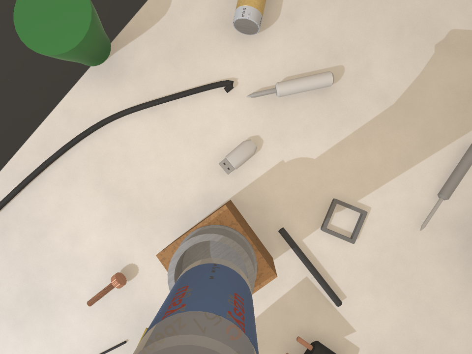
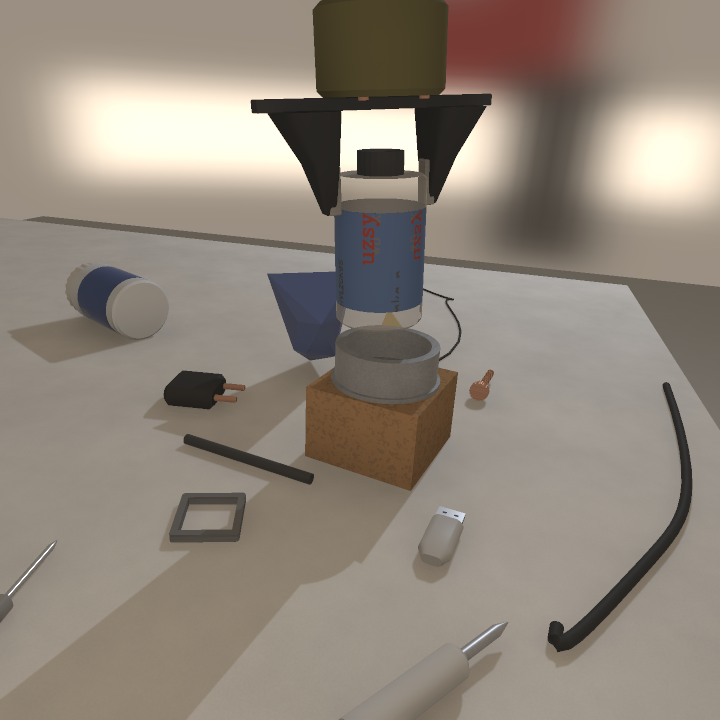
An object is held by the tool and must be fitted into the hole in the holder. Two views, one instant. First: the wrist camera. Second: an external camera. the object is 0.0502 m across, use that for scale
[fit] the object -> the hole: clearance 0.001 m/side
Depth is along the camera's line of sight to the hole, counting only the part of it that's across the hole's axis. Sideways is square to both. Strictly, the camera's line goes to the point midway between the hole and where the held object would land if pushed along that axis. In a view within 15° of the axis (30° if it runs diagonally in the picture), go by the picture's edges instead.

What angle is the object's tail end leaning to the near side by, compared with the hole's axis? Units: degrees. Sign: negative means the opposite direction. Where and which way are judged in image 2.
1
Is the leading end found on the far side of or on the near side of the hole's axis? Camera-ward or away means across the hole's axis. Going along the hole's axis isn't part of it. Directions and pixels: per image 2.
far side
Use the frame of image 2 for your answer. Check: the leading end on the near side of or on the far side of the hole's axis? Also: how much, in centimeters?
far side, 0.30 cm
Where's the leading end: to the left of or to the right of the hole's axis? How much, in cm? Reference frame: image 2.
left, 0.63 cm
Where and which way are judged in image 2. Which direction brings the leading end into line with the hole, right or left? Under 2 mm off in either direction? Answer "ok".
right
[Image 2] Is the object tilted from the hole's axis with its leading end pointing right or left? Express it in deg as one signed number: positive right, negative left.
3
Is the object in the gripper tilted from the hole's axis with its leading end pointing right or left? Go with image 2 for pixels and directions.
right
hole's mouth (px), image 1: (210, 277)
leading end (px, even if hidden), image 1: (213, 295)
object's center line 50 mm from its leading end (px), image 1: (201, 348)
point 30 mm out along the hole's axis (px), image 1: (202, 298)
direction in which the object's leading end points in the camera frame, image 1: [0.00, 0.00, 1.00]
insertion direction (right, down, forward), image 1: [0.06, 0.01, 1.00]
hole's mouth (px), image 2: (387, 342)
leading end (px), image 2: (378, 318)
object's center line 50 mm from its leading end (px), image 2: (379, 233)
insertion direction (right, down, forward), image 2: [-0.05, 0.93, 0.37]
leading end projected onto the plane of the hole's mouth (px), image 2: (377, 340)
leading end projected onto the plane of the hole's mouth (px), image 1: (216, 286)
